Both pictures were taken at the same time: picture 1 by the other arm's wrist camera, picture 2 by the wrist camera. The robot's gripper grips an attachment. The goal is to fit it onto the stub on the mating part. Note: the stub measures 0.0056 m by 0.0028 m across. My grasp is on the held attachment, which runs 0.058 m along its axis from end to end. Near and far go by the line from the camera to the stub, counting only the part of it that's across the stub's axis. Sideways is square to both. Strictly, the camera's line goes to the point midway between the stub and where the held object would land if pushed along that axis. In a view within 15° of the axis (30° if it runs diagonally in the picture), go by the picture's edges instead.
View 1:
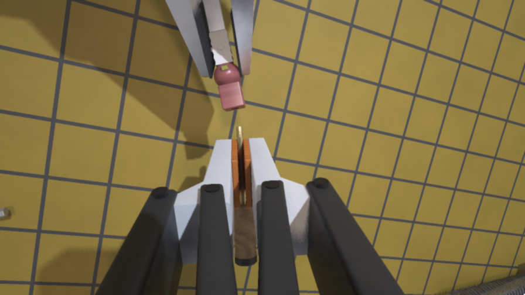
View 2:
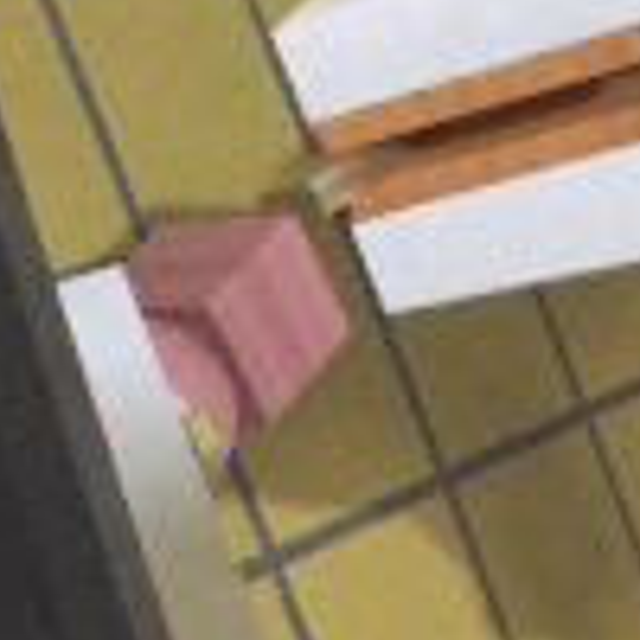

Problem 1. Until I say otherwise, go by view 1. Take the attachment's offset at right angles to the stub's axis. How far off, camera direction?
3 mm too close to the camera.

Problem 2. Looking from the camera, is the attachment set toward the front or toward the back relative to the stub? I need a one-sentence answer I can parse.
It is set toward the front.

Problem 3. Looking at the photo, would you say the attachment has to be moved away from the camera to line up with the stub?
Yes

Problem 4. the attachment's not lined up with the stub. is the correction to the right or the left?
to the right

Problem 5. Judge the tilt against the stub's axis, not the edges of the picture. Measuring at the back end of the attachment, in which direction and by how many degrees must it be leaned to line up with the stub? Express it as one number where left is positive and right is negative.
-9.3°
